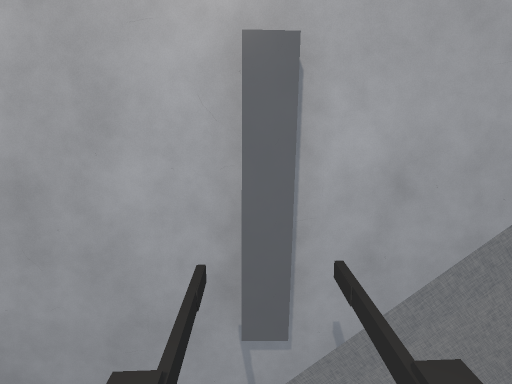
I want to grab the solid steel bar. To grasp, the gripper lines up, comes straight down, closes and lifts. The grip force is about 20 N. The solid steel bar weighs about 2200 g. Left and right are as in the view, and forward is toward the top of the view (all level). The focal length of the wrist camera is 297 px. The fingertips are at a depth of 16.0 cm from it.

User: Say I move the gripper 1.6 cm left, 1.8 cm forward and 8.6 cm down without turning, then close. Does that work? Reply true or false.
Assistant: false

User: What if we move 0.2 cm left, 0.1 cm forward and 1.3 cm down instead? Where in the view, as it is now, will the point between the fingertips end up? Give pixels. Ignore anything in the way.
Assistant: (264, 259)

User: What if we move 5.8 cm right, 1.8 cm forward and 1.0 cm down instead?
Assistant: (372, 232)

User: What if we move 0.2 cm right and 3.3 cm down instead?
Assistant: (270, 247)
